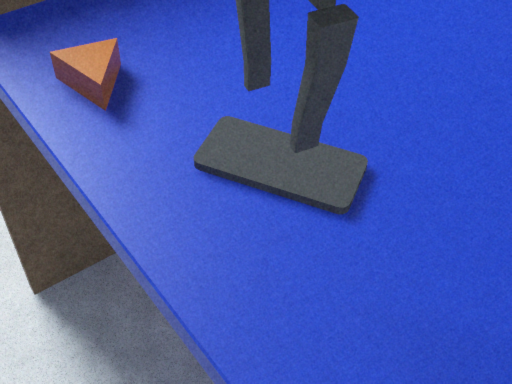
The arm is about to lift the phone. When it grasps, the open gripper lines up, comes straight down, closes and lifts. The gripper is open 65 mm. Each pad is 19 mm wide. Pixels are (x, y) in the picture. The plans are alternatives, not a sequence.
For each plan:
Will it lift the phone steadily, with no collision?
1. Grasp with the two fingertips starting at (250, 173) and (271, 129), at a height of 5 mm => No
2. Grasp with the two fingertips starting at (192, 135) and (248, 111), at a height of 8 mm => No
